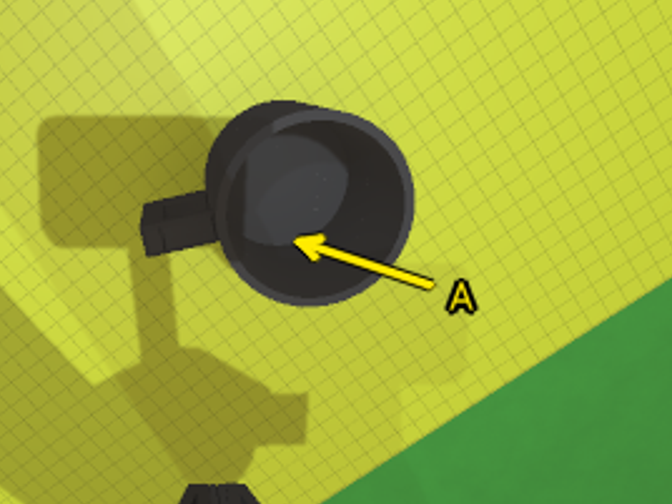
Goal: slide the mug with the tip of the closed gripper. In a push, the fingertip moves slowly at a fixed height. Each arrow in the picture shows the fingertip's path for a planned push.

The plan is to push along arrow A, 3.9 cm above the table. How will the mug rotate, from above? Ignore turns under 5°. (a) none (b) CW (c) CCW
b

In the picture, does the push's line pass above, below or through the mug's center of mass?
Below it

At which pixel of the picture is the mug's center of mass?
(277, 194)

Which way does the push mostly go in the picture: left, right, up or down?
left

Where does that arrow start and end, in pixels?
From (430, 285) to (299, 241)
